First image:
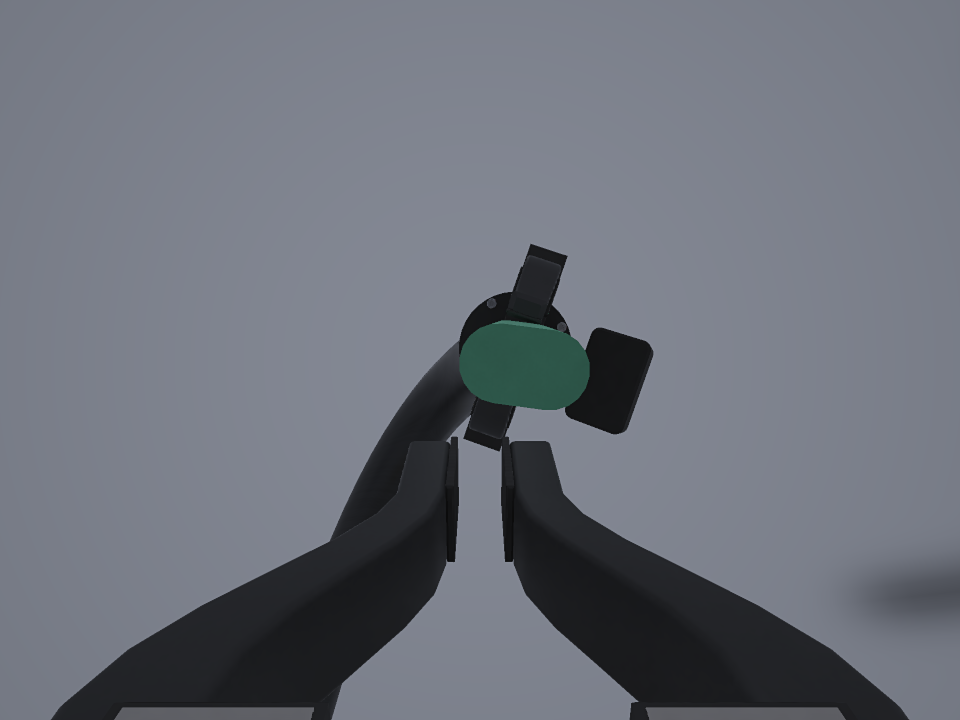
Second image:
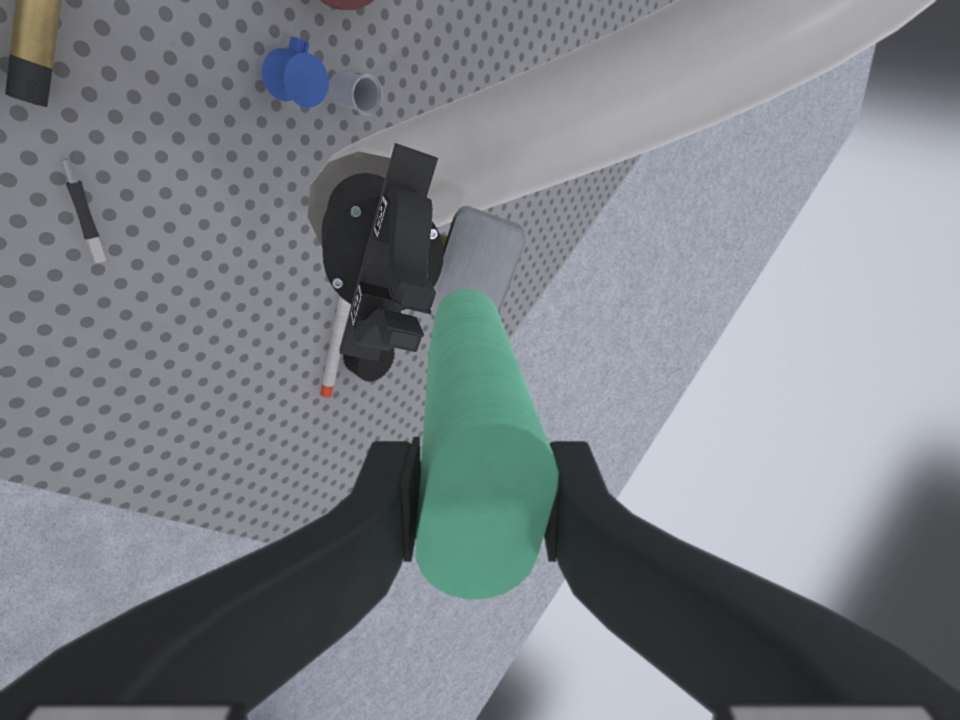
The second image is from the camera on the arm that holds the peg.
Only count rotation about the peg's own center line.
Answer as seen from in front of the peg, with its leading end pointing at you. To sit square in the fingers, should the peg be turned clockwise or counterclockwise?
Clockwise
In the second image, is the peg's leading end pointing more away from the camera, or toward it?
Away
